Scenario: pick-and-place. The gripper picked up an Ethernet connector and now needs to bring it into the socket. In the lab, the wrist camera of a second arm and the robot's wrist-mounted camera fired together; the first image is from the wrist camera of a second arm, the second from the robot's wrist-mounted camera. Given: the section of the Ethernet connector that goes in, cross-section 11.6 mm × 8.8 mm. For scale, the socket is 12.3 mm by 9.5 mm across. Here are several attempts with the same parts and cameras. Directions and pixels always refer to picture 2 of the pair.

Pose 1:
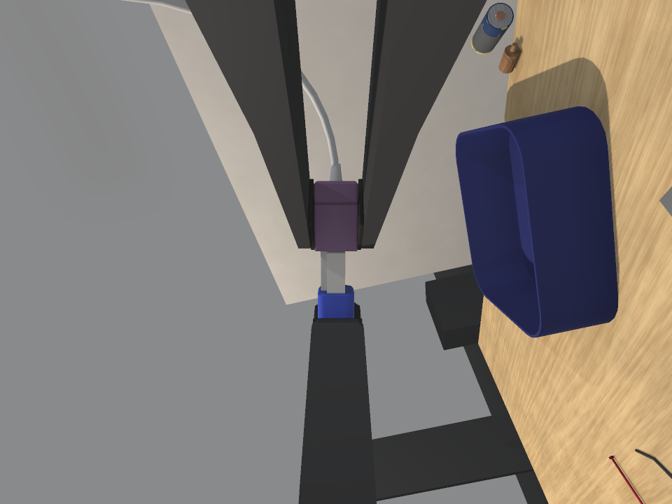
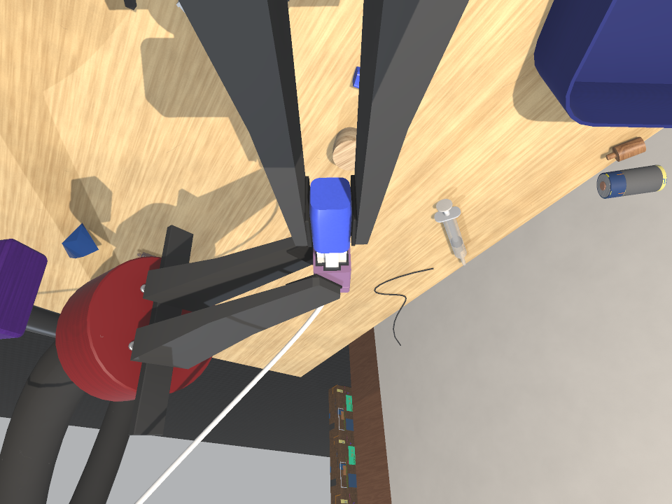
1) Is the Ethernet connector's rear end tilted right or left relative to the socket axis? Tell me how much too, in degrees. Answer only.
0°
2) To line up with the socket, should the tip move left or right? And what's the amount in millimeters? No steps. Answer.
0.0 mm
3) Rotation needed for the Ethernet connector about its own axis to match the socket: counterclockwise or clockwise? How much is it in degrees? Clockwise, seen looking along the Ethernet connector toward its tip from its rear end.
0°
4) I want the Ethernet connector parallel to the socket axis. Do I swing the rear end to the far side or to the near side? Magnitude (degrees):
0°

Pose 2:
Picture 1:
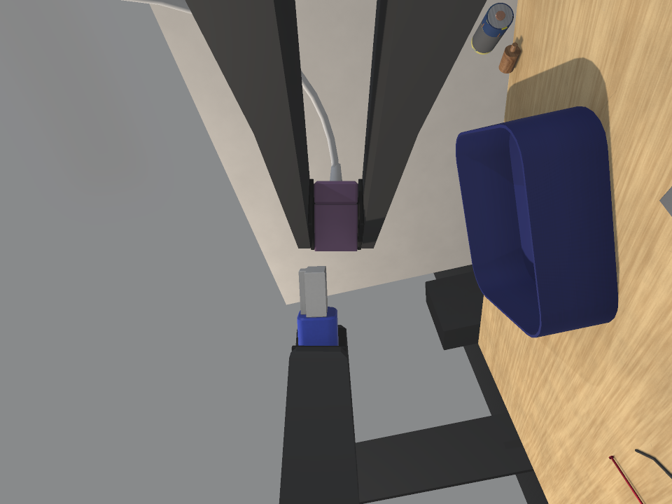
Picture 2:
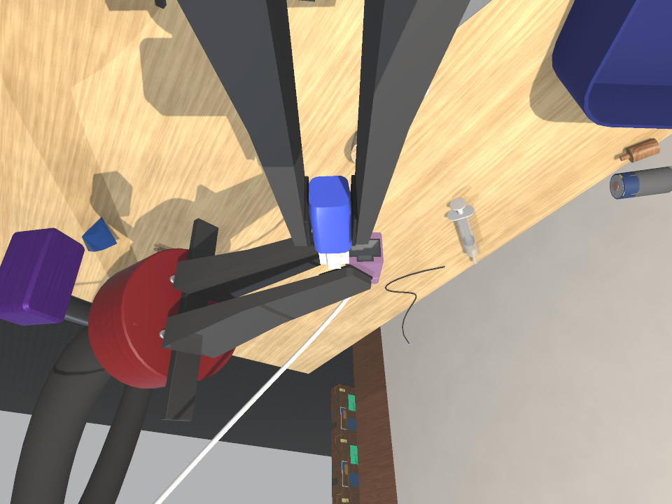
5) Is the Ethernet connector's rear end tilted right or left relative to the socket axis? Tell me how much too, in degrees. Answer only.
Left, 2°
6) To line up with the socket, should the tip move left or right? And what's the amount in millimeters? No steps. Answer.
Right, 12.3 mm
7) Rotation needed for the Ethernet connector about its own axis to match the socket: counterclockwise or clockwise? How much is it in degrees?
Clockwise, 1°
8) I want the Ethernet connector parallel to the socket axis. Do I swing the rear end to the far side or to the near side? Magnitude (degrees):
Near side, 2°

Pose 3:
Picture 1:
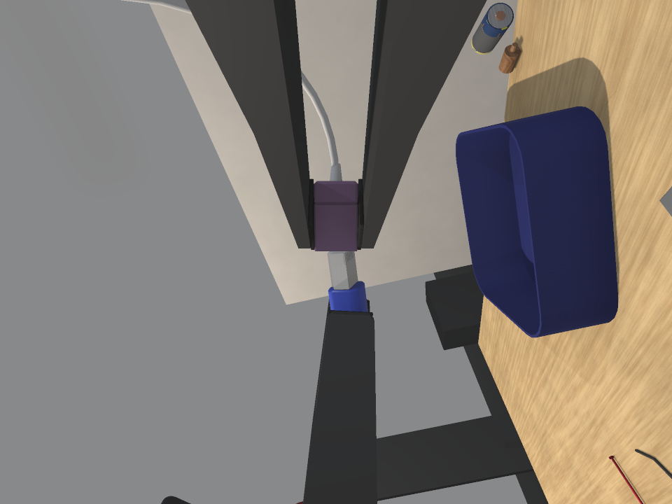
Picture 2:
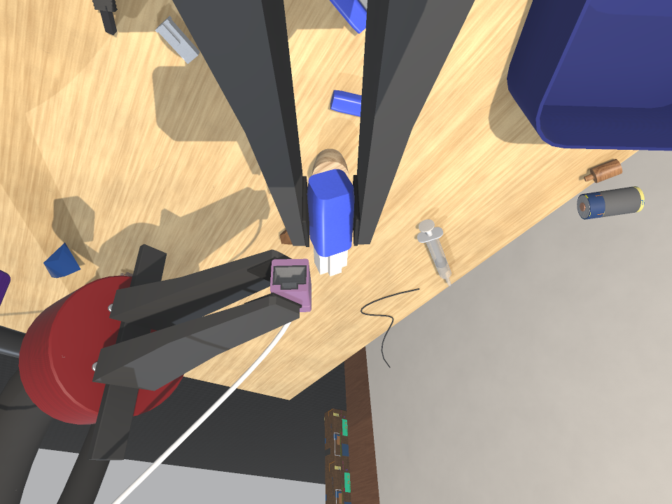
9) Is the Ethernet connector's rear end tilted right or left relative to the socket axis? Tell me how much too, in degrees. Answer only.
Right, 2°
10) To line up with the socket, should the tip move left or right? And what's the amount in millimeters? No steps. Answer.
Left, 17.1 mm
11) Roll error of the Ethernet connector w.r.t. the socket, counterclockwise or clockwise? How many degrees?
Counterclockwise, 21°
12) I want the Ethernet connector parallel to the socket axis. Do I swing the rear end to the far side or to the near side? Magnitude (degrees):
Near side, 7°

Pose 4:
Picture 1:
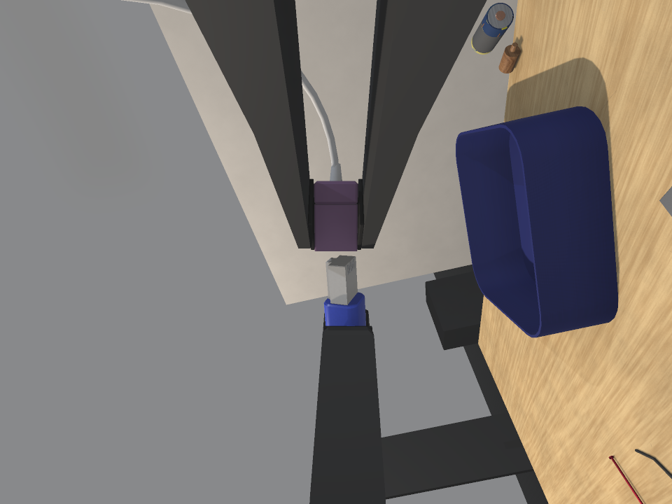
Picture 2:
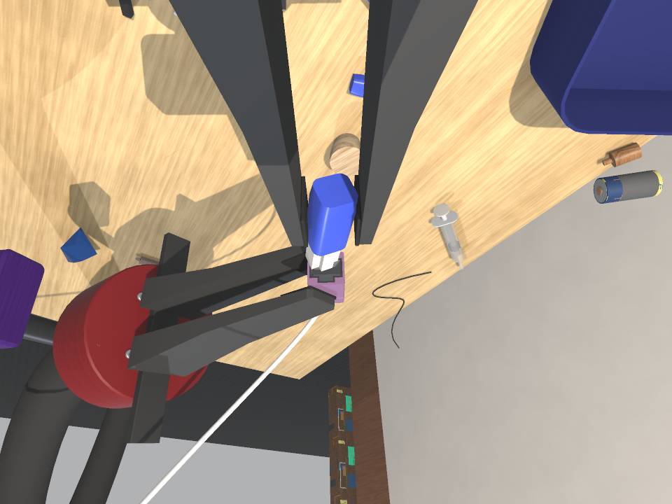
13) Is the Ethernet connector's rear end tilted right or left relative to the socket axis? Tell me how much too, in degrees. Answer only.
Right, 8°
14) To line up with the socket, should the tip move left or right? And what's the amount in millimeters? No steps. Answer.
Right, 1.5 mm
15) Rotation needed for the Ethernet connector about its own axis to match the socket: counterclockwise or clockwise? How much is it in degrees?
Clockwise, 22°
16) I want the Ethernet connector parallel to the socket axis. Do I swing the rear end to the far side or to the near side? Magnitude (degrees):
Near side, 3°

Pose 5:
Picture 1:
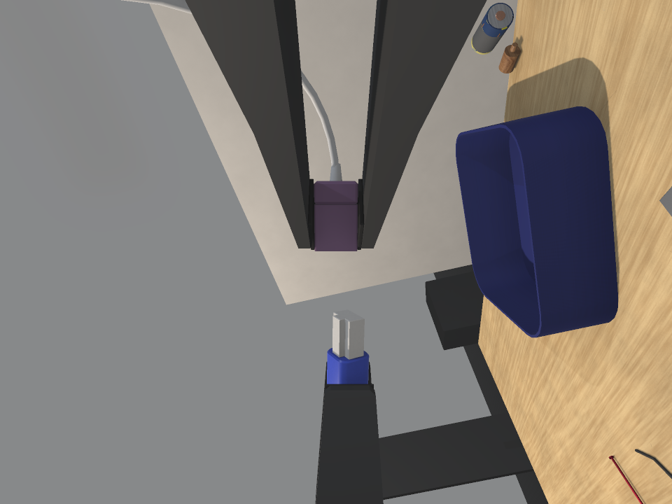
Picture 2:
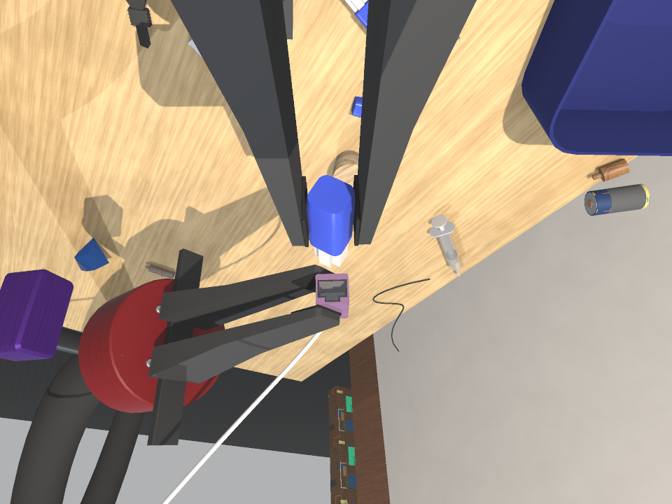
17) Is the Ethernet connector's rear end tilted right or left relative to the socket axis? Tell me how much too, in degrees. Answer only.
Right, 1°
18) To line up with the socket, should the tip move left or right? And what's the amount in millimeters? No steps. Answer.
Right, 0.1 mm
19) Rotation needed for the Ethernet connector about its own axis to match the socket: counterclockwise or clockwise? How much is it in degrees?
Counterclockwise, 31°
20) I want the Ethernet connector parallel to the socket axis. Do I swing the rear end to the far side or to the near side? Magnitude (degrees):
Far side, 1°

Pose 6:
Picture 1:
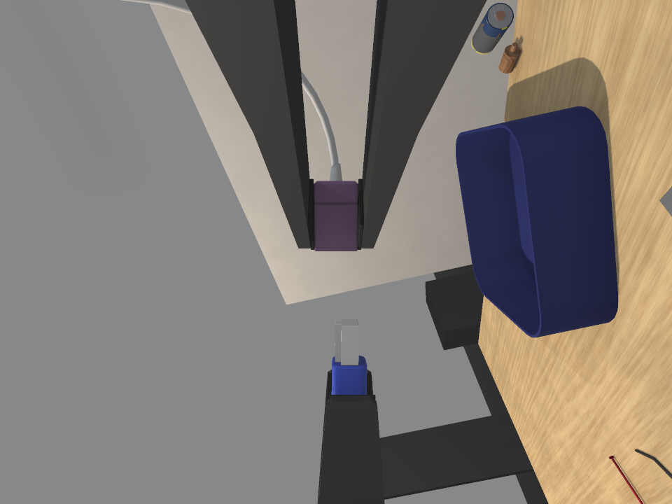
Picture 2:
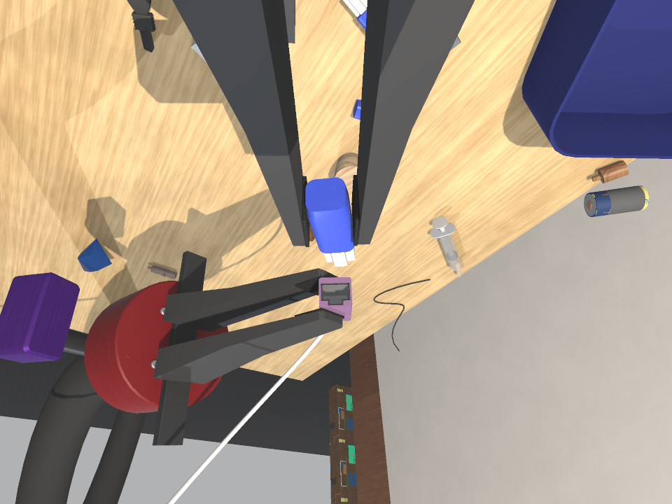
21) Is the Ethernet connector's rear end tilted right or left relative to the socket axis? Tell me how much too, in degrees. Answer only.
Left, 7°
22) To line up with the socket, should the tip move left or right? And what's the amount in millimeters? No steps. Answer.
Left, 2.4 mm
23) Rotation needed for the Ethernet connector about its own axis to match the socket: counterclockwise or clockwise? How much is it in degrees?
0°
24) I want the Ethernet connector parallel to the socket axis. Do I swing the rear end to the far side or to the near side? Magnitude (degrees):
Far side, 1°
